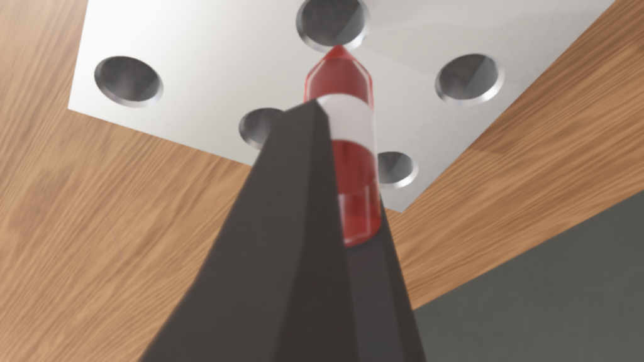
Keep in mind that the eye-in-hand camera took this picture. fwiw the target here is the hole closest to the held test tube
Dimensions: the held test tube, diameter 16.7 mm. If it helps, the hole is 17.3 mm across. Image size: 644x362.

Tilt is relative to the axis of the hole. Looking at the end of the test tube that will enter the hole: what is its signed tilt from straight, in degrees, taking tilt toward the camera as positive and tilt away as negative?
-3°

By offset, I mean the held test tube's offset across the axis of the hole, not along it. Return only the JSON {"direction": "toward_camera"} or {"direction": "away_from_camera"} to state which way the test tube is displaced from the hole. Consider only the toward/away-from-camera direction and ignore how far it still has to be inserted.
{"direction": "away_from_camera"}

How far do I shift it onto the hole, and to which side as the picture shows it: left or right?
1.3 mm to the left
